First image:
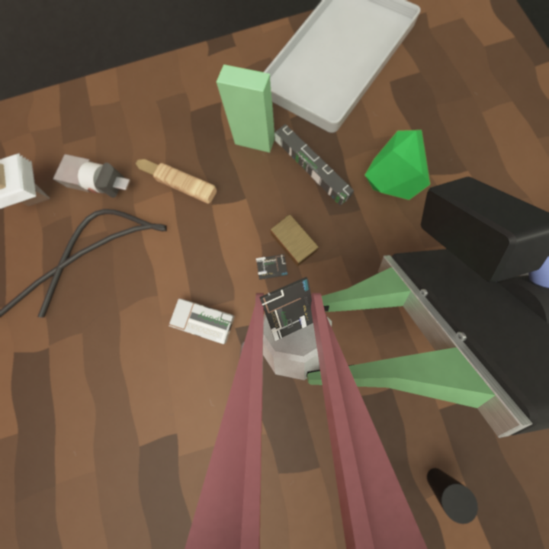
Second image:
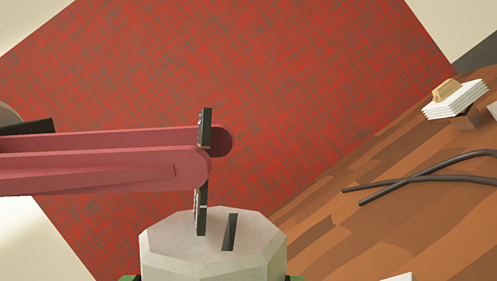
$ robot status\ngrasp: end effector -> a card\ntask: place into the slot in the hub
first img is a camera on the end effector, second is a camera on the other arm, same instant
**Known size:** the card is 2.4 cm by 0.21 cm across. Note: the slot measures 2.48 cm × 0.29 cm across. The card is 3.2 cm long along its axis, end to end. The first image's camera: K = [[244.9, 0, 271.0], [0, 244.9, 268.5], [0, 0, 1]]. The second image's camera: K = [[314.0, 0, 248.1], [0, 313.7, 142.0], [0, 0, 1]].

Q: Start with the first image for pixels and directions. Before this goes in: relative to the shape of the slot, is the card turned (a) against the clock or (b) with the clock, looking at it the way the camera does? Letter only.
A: a
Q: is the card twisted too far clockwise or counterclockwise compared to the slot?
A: counterclockwise
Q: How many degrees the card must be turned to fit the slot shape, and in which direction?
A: 13° clockwise
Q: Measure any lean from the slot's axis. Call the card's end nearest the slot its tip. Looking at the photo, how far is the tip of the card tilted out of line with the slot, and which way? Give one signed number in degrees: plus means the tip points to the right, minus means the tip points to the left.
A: 8°
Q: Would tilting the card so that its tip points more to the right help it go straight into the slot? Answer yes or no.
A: no
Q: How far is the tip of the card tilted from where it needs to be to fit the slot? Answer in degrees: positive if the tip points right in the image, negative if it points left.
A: +8°
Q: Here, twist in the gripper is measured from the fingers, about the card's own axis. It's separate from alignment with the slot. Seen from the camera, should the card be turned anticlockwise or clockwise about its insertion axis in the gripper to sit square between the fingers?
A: Clockwise
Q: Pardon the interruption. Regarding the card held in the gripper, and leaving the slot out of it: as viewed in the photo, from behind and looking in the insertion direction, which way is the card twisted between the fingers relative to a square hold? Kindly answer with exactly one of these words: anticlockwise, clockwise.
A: anticlockwise
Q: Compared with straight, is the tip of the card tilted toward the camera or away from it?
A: The tip is tilted 2° toward the camera.
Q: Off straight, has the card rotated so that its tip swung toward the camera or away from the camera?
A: Toward the camera
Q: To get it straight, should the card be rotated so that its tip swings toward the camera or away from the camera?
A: Away from the camera
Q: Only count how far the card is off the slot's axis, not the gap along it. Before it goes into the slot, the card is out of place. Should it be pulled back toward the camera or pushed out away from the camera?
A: Pushed out
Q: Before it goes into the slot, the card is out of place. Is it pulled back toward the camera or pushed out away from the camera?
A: Pulled back
